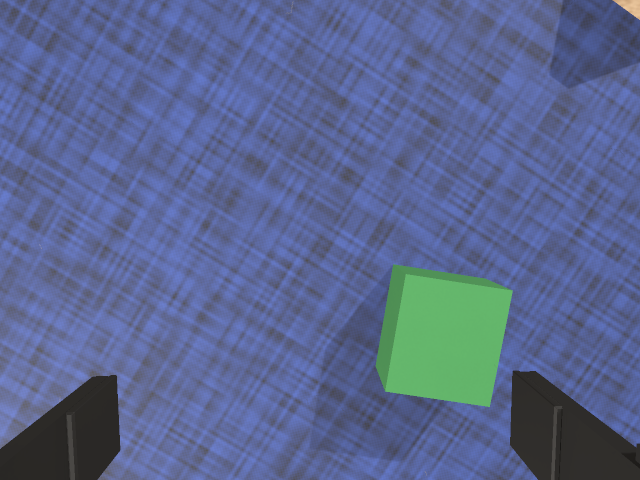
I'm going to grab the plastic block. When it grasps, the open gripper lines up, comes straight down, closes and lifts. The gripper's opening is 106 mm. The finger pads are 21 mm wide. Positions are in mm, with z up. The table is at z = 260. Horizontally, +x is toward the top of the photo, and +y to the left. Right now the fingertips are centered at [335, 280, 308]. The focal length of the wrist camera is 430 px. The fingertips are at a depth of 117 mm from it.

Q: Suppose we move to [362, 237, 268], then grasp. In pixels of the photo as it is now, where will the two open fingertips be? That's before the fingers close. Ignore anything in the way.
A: [286, 283] and [581, 281]

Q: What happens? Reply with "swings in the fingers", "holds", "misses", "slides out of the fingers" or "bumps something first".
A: holds
